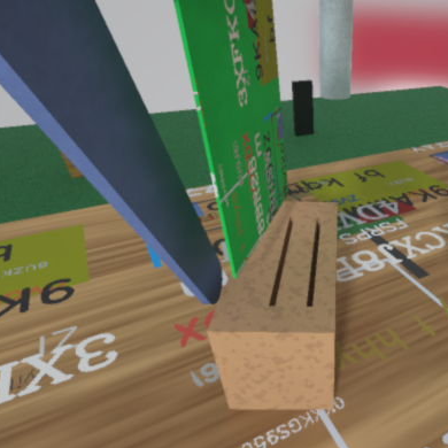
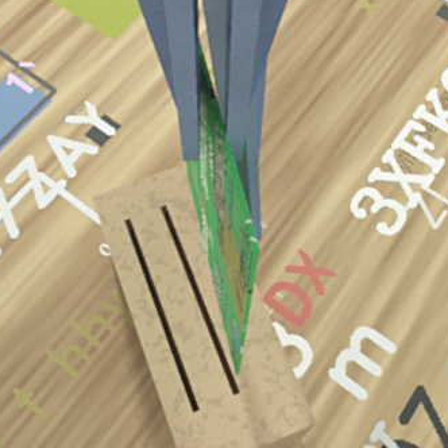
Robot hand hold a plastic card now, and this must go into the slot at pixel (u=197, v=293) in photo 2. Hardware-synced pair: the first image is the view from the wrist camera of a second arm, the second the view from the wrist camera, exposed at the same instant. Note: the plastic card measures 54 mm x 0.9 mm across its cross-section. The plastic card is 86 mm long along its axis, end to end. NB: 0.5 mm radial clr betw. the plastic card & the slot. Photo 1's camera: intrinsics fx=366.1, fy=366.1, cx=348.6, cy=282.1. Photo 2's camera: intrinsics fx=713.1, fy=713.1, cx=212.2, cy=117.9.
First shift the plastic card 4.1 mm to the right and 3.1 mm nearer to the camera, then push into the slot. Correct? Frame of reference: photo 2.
Not yet. That move goes the wrong way. Turn the plastic card 8.2° anticlockwise, as seen from its back end. Shift the plastic card 4.1 mm to the left and 3.1 mm nearer to the camera. Then guide it straight in.
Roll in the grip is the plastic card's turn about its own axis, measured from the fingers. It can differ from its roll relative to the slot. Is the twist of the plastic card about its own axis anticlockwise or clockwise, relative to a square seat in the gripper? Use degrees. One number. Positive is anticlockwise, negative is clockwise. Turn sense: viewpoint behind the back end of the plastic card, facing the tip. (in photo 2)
13.4
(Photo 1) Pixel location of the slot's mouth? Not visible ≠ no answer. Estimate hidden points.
(283, 253)
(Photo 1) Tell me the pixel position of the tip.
(265, 229)
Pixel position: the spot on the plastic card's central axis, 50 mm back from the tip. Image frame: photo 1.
(241, 47)
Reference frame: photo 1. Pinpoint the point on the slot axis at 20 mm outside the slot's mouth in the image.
(278, 200)
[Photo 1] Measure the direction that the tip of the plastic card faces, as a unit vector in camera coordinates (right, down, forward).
[-0.02, 0.79, 0.62]
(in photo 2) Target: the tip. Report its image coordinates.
(211, 268)
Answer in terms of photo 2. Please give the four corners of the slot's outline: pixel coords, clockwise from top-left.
(160, 208), (166, 206), (239, 390), (232, 393)
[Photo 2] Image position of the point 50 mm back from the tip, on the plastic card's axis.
(211, 186)
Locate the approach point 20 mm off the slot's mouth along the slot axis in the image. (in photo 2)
(195, 269)
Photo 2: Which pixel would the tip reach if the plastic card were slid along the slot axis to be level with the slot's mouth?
(211, 281)
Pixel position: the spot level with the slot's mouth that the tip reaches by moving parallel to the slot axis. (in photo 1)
(269, 255)
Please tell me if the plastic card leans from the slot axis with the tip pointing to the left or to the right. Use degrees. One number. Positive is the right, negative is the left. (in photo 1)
0.5
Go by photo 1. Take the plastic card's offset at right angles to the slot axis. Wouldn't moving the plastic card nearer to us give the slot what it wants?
No
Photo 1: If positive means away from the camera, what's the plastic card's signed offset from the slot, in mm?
-0.7 mm
